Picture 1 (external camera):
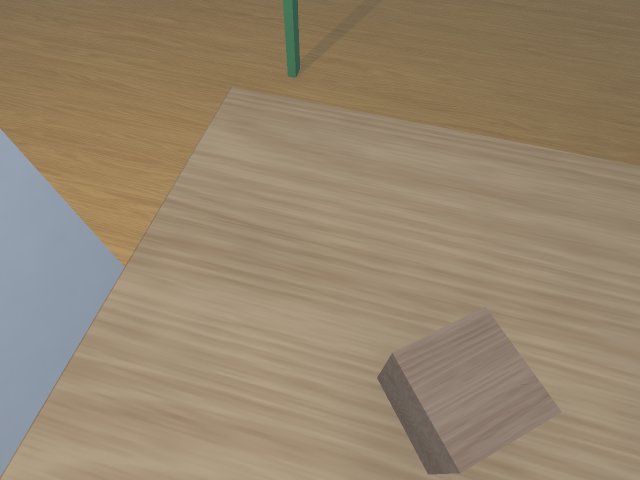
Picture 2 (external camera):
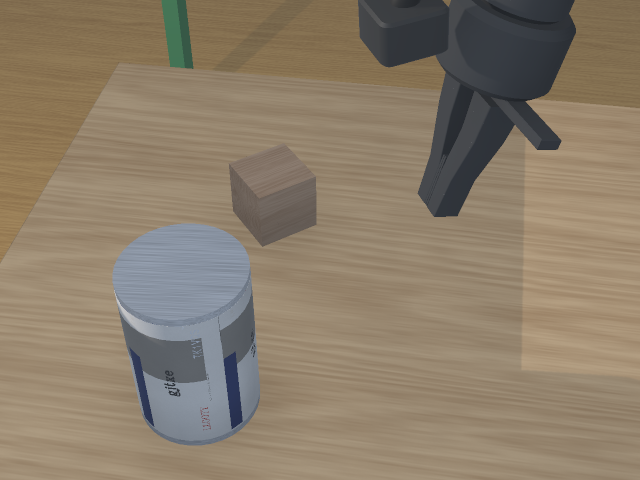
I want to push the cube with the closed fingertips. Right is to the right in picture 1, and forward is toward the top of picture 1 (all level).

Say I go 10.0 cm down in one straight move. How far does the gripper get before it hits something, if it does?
All the way
